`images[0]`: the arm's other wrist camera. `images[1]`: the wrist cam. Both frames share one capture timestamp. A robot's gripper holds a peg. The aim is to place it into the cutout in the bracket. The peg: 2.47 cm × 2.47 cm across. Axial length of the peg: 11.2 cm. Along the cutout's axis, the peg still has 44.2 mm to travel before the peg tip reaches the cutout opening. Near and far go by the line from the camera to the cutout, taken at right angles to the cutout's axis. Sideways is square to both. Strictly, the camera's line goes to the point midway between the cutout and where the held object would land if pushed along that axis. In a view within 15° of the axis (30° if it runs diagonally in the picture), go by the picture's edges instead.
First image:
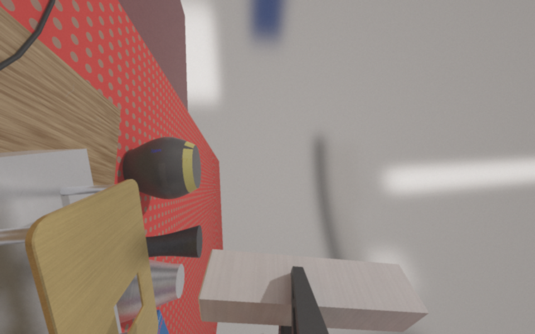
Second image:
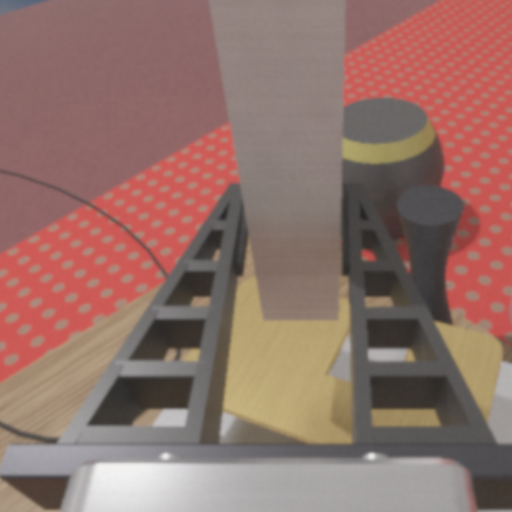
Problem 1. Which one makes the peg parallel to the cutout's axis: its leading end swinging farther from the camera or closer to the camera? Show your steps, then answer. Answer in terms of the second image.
If it were straight, the peg would be seen about 45° from end-on
It's seen about 34° from end-on
Its rear end leans 45 - 34 = 11° closer to the camera, so its leading end points farther from the camera
So: closer

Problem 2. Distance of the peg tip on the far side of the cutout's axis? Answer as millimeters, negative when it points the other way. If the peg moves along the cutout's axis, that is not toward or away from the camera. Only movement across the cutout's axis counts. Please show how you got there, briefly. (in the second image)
The second image: leading end at (302, 290), cutout at (370, 356)
The first image: leading end at (206, 283), cutout at (132, 306)
Let g be the gap along the axis, d the offset away from the second image's camera, and s the offset to the right in the second image
s ≈ -22.0 mm
In the second image it looks 23.2 mm out along the axis: 0.61 g + 0.79 d + 0.06 s = 23.2
In the first image it looks 31.9 mm out along the axis: 0.92 g + 0.14 d + 0.37 s = 31.9
Solving: g = 44.0 mm, d = -2.9 mm
So: -2.9

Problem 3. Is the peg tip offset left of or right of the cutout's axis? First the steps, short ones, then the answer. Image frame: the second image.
Leading end at (302, 290), cutout at (370, 356)
Gap along the axis ≈ 44.2 mm
Pushed straight in, it lands at (315, 369)
Its miss has a component of 55.8 px left
Scale that way ≈ 2.54 px/mm
Offset = 55.8 / 2.54 = 22.0 mm
So: left

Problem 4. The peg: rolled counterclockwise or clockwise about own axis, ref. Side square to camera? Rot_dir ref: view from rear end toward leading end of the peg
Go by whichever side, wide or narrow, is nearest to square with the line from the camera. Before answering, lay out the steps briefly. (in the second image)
Across its leading end, its midline runs from (268, 290) to (336, 290)
Square to the camera, that would run from (268, 292) to (335, 287)
So it's rolled about 5° clockwise
So: clockwise

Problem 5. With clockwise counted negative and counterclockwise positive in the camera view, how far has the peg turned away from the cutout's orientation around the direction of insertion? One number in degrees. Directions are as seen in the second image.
+23°

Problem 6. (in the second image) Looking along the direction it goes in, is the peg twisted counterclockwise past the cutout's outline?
Yes.

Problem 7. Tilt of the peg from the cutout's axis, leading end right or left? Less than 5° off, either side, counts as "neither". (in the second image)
neither

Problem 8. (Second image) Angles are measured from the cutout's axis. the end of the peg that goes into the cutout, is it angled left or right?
left
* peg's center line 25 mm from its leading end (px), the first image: (252, 286)
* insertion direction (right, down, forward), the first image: [-0.98, 0.05, -0.17]
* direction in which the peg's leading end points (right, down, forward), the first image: [-0.99, -0.11, -0.07]
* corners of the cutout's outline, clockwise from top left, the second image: (351, 325), (410, 340), (390, 392), (327, 373)
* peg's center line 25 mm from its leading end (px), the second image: (299, 244)
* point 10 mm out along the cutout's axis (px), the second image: (368, 340)
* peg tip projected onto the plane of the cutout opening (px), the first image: (113, 298)

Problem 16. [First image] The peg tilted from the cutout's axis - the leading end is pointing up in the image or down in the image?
up

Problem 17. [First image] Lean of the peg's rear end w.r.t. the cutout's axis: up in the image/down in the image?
down
